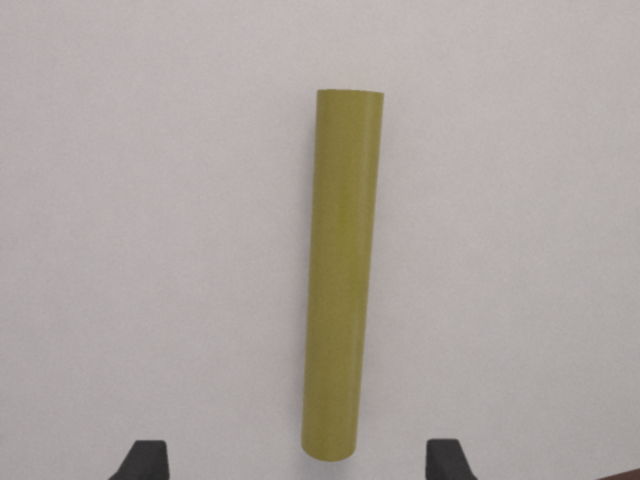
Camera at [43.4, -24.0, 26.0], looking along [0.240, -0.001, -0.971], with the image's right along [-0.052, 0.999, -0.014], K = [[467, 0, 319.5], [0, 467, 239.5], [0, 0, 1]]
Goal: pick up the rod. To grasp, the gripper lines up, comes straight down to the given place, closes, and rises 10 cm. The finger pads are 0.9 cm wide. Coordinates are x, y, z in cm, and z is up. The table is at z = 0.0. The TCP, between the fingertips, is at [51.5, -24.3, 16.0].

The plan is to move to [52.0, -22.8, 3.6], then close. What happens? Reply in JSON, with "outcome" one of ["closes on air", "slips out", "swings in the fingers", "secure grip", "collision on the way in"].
{"outcome": "closes on air"}

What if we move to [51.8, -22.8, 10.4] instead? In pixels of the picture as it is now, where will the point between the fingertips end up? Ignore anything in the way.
[345, 363]

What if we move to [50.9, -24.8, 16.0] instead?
[277, 437]

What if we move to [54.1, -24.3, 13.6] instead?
[297, 477]

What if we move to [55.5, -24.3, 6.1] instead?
[306, 386]

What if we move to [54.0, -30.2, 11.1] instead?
[140, 415]

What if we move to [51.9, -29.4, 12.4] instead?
[147, 385]
